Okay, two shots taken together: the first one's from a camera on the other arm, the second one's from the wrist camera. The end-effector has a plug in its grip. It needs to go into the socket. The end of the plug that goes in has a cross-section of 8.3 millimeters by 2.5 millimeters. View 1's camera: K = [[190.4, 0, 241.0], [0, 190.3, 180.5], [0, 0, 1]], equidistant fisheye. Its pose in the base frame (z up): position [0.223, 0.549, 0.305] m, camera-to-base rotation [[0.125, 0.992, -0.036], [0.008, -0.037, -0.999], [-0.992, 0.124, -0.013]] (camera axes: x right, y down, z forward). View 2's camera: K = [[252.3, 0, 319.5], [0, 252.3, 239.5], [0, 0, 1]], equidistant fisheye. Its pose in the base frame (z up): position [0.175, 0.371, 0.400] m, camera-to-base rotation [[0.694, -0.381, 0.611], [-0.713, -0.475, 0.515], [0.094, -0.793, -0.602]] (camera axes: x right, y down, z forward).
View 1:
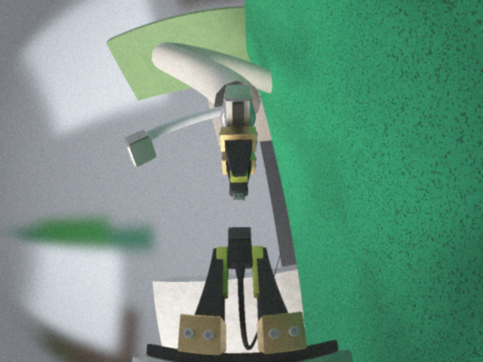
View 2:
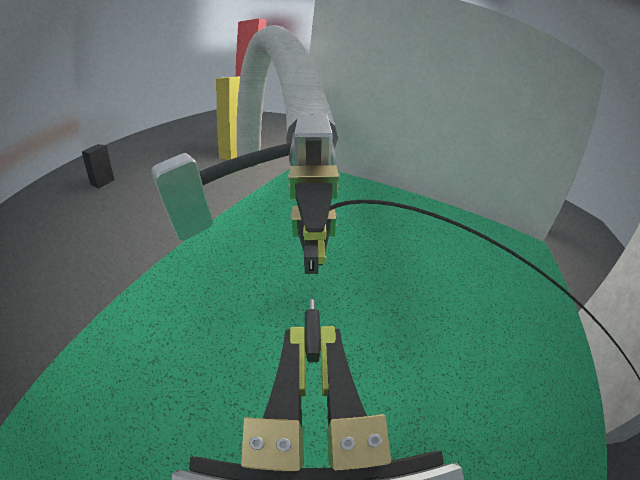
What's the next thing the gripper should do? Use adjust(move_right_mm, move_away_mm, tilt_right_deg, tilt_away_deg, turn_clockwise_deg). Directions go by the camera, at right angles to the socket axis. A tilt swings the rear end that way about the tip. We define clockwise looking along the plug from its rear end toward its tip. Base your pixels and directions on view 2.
adjust(0.0, 0.0, 0, 0, 0)
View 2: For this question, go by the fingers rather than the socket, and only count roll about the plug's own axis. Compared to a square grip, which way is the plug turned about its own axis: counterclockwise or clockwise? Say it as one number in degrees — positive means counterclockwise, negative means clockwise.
0
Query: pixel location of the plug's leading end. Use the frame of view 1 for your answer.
(238, 201)
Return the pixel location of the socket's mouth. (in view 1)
(239, 230)
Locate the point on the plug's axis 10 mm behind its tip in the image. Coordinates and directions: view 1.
(238, 190)
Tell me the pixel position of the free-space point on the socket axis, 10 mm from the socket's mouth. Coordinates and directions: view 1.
(239, 217)
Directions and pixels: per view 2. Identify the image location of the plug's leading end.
(312, 303)
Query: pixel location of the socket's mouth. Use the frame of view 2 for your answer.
(311, 265)
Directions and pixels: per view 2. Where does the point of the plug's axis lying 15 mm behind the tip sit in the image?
(312, 332)
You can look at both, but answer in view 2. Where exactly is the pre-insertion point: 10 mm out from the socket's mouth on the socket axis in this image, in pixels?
(311, 280)
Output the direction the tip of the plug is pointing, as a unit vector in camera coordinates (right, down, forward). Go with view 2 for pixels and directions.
[-0.04, -0.66, 0.75]
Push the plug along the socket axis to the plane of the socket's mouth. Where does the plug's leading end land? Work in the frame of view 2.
(311, 265)
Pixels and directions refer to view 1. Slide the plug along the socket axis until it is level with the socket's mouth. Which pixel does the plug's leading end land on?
(239, 230)
